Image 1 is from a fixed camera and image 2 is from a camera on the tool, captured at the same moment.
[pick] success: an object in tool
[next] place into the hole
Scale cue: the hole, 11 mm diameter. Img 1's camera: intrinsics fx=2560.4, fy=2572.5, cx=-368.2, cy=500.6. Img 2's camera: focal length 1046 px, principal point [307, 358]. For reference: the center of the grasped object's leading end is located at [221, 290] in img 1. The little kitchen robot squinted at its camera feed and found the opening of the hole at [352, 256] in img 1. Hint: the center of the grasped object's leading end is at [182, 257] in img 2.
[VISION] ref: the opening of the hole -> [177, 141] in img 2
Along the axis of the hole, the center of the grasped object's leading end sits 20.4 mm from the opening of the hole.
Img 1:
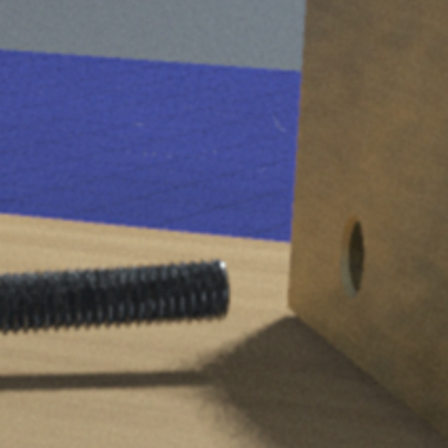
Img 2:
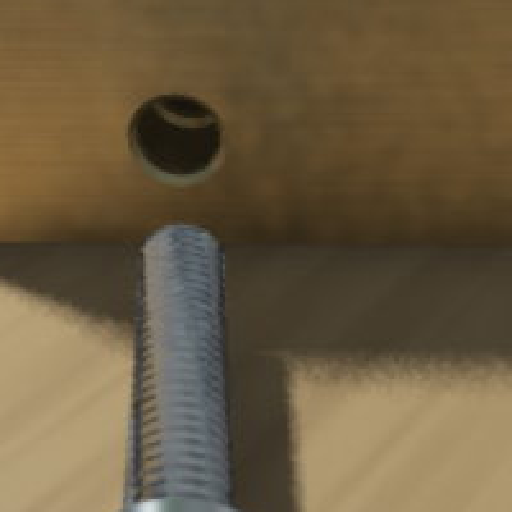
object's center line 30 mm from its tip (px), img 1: [28, 302]
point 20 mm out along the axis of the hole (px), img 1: [222, 257]
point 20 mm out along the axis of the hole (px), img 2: [160, 221]
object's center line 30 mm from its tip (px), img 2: [179, 439]
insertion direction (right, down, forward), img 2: [0.00, -0.62, 0.78]
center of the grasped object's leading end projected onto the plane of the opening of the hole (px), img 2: [197, 173]
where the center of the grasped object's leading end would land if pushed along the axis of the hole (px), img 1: [354, 289]

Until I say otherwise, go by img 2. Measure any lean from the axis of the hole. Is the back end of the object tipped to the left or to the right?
right

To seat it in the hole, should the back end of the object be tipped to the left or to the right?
left

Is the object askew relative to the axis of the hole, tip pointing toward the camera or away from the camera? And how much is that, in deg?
toward, 1 degree

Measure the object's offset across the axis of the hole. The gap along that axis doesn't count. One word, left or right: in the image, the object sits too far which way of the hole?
right

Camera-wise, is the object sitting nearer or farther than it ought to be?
farther

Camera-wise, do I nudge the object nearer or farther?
nearer
